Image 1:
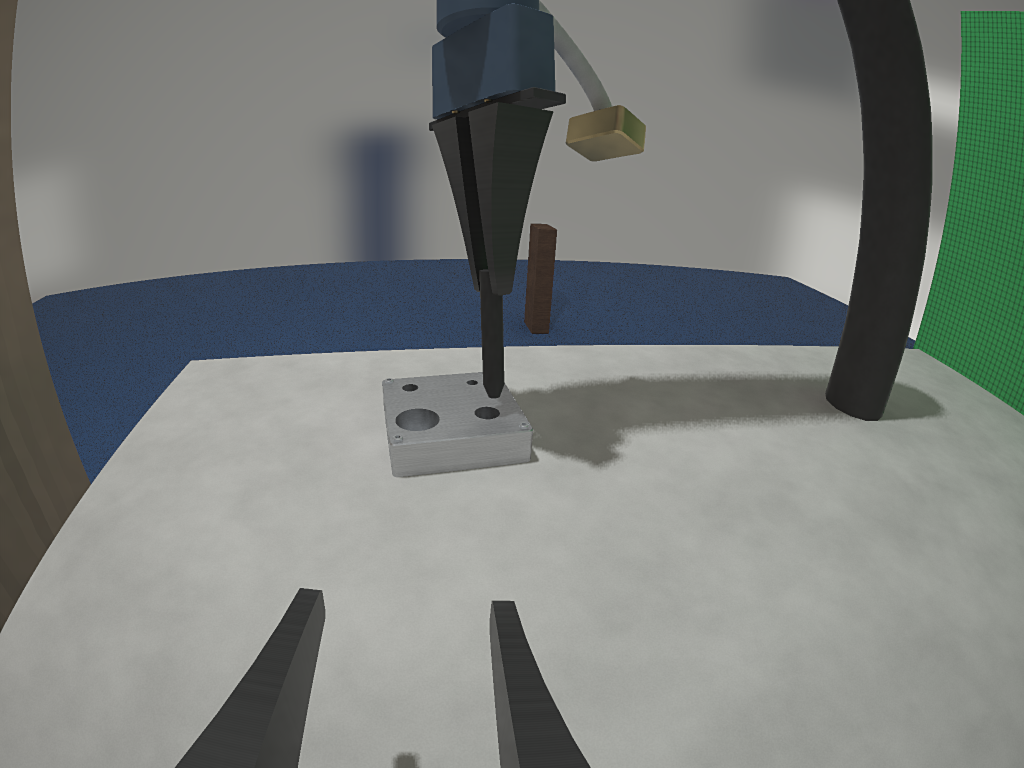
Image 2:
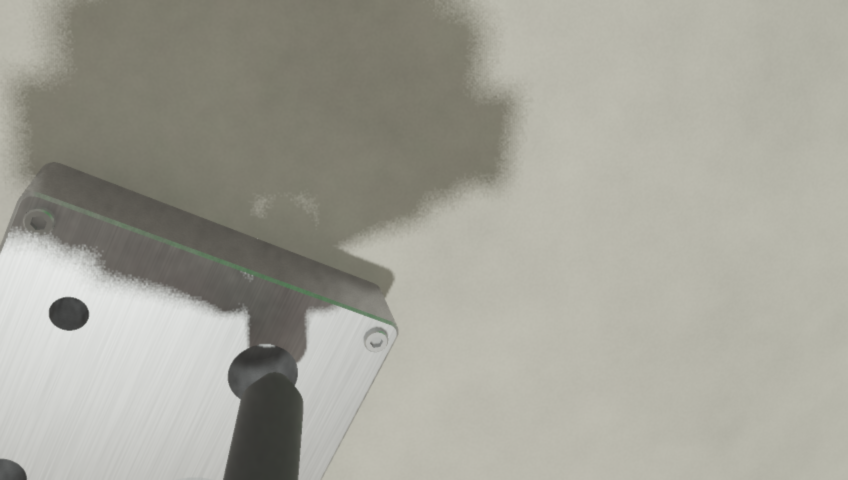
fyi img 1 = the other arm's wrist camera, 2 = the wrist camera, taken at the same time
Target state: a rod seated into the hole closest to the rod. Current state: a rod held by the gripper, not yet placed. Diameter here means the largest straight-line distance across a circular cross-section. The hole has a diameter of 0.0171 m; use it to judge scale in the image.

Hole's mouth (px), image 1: x=487, y=412
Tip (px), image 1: x=494, y=396
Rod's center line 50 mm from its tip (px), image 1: x=492, y=321
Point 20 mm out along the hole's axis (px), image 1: x=488, y=385
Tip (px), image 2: x=274, y=386
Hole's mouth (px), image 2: x=263, y=375
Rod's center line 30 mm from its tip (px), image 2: x=263, y=464
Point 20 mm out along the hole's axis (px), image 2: x=267, y=421
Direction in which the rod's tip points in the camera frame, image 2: [-0.10, -0.33, 0.94]
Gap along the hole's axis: 12.1 mm
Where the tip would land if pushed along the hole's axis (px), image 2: x=271, y=361
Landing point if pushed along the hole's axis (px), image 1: x=493, y=412

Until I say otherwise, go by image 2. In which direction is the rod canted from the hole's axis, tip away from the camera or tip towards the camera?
Away

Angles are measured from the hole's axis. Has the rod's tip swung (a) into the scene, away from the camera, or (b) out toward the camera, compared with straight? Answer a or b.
a

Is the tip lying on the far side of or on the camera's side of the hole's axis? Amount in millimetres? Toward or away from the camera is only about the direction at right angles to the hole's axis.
Camera's side, 3.6 mm

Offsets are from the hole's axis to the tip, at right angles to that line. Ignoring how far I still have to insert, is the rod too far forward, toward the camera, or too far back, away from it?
It's too far forward.

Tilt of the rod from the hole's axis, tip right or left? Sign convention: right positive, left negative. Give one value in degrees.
8

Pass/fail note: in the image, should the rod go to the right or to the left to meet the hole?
To the left

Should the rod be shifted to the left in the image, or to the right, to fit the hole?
It should be shifted to the left.

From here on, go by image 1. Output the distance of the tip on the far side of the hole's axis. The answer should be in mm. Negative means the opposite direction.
0.8

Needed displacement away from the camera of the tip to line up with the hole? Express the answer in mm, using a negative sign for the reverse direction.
-0.8
